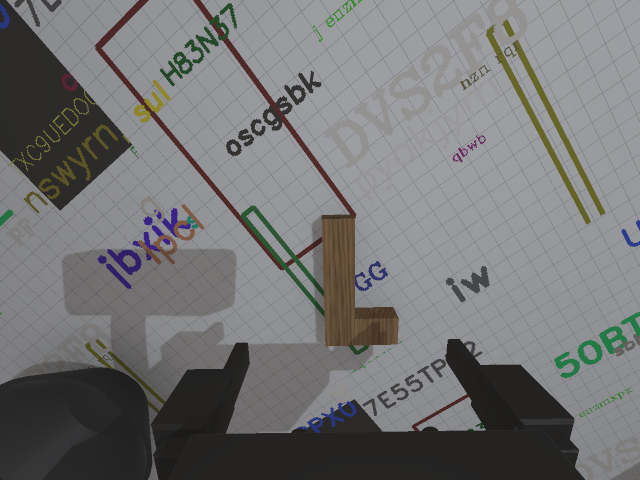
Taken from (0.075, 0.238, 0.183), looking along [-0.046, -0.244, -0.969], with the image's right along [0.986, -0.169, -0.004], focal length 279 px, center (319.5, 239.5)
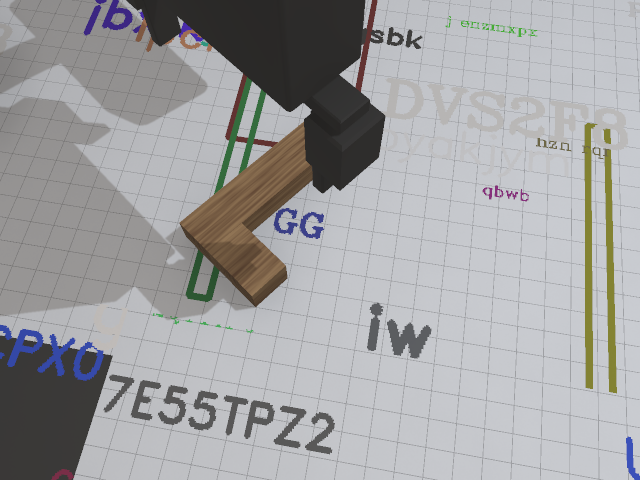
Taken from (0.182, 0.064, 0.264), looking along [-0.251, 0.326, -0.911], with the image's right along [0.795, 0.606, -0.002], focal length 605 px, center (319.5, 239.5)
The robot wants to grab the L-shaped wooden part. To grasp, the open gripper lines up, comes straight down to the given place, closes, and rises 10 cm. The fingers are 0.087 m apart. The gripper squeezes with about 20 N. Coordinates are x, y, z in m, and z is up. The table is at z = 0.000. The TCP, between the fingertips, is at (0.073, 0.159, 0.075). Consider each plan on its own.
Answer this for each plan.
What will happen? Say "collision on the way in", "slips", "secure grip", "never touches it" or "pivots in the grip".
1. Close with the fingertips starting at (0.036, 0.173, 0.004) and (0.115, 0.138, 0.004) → secure grip
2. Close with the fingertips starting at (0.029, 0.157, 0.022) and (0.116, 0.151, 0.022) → never touches it
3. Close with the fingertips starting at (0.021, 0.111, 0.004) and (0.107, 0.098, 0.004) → never touches it
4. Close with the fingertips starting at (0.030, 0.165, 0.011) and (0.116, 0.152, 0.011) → secure grip
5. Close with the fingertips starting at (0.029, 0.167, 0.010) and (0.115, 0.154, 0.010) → secure grip
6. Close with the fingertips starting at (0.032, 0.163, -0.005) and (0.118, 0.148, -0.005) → collision on the way in
